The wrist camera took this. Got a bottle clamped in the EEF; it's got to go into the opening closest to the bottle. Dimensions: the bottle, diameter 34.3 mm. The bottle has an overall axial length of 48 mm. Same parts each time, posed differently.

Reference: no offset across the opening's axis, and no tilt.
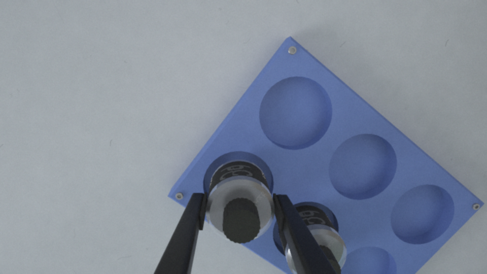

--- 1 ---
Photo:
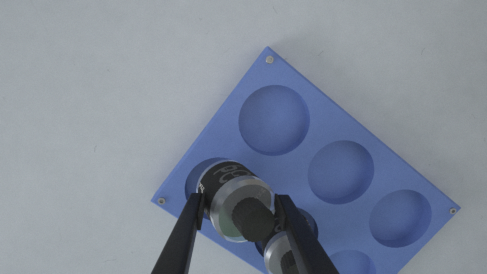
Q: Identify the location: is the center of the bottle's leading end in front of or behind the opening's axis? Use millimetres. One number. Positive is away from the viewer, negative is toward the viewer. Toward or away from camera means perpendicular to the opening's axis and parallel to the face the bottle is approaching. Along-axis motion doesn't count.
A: -6

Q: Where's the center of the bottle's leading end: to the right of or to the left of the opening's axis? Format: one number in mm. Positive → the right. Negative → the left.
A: 2

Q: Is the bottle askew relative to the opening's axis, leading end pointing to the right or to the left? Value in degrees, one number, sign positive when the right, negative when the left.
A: -21
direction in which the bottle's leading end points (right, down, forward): [-0.41, -0.23, 0.88]

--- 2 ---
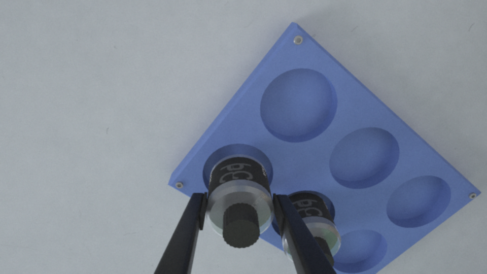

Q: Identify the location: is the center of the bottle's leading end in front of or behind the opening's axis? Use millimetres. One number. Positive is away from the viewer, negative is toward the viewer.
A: 0

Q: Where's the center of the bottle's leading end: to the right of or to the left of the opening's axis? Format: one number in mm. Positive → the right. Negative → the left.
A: 0

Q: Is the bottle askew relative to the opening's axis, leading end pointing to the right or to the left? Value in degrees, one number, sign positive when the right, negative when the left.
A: 0
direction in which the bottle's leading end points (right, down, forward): [-0.06, -0.42, 0.91]

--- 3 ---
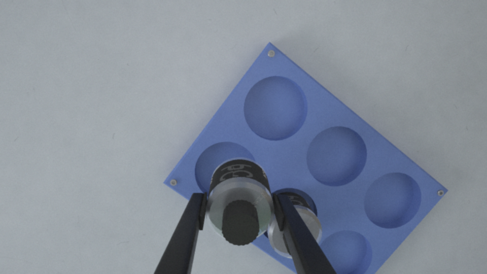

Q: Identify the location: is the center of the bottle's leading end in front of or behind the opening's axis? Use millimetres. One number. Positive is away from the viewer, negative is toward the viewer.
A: -1

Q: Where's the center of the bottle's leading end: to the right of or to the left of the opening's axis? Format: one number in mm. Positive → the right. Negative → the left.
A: 8

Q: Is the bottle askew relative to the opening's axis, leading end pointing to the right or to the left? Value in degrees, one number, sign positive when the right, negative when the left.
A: 2
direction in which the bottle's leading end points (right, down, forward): [-0.04, -0.31, 0.95]

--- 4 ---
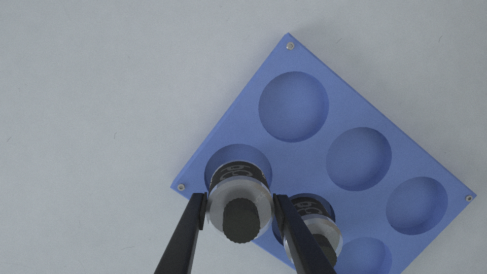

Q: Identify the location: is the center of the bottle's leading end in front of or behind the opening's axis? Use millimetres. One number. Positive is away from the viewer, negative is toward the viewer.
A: 3

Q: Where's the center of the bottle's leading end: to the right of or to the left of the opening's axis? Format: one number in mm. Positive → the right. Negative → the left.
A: 0

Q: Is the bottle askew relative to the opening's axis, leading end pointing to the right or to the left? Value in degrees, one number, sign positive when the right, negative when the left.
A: 0
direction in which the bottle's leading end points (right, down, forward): [-0.06, -0.23, 0.97]

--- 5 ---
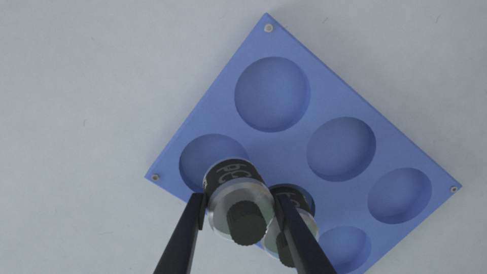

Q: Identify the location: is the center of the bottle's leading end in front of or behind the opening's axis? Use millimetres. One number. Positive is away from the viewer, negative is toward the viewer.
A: 7

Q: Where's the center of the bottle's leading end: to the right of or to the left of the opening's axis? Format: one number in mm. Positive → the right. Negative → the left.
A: 10

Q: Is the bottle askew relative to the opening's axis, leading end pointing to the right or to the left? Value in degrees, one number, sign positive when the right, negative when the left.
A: -10
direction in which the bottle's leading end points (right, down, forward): [-0.23, -0.33, 0.92]

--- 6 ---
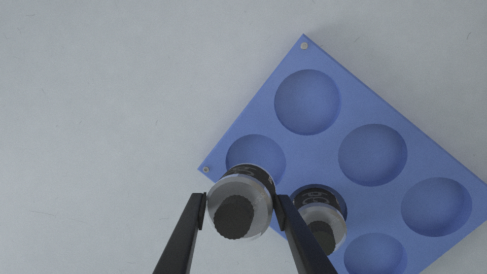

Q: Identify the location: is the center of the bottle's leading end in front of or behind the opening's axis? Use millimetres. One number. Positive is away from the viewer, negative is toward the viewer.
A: 6

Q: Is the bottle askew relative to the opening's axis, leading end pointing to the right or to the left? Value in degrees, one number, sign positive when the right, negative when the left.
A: 2
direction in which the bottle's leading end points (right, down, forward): [0.16, -0.12, 0.98]

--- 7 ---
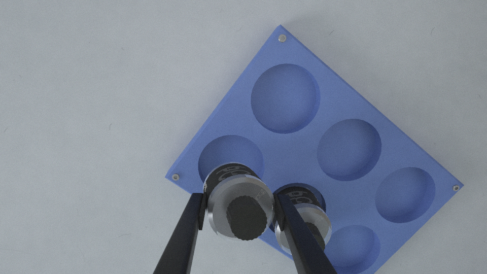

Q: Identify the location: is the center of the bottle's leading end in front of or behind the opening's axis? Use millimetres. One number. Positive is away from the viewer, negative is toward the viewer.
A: 8

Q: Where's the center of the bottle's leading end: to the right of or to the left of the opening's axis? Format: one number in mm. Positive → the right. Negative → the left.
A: -1

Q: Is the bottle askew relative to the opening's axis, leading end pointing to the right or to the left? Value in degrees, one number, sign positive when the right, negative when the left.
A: -10
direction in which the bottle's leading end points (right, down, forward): [-0.23, -0.16, 0.96]
